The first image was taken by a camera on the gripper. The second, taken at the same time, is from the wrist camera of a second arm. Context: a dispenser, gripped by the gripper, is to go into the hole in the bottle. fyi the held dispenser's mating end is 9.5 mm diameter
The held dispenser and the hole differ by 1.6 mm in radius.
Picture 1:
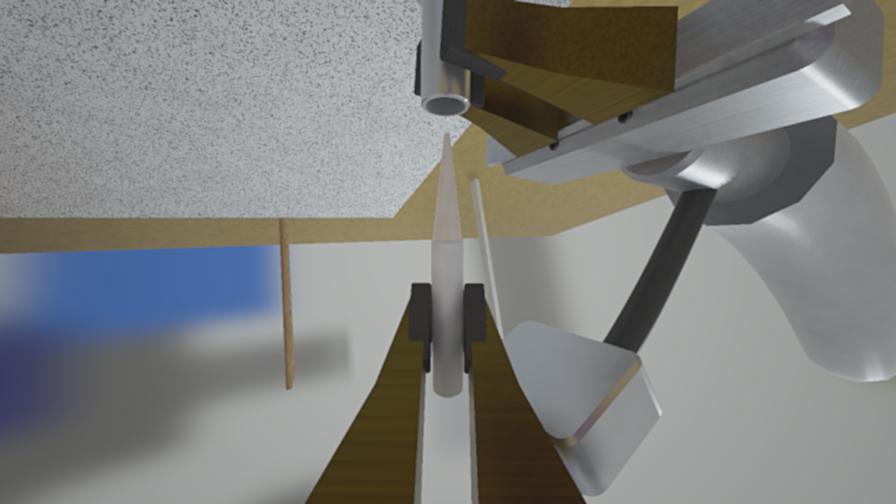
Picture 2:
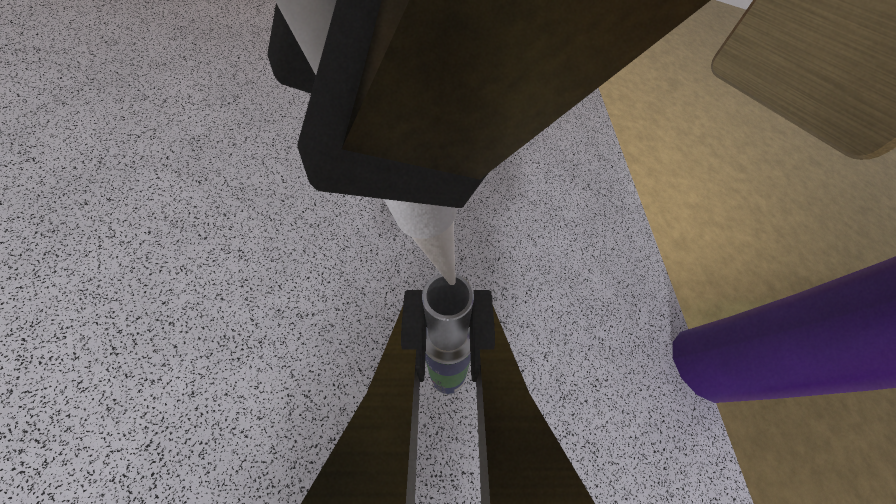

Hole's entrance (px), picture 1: (445, 106)
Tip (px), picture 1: (446, 133)
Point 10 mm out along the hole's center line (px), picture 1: (445, 138)
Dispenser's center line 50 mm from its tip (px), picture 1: (447, 287)
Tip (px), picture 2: (452, 281)
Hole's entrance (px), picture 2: (448, 295)
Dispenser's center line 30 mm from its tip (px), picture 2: (430, 223)
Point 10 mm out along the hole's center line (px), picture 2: (448, 279)
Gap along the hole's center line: 8.8 mm
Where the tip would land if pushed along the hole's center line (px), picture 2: (451, 295)
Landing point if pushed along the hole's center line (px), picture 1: (447, 105)

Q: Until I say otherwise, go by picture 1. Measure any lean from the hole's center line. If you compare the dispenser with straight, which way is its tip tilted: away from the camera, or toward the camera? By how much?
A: Toward the camera, 10 degrees

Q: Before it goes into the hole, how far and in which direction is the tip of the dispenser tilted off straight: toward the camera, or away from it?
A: 10° toward the camera

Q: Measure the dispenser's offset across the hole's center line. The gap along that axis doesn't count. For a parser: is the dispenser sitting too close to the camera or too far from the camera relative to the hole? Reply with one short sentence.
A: It is too close to the camera.

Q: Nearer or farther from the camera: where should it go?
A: farther

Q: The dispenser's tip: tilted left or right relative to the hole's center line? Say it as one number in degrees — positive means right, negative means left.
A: -1

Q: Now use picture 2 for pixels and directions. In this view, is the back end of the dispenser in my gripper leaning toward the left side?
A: Yes

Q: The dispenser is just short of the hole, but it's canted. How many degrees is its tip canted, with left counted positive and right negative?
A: -8°
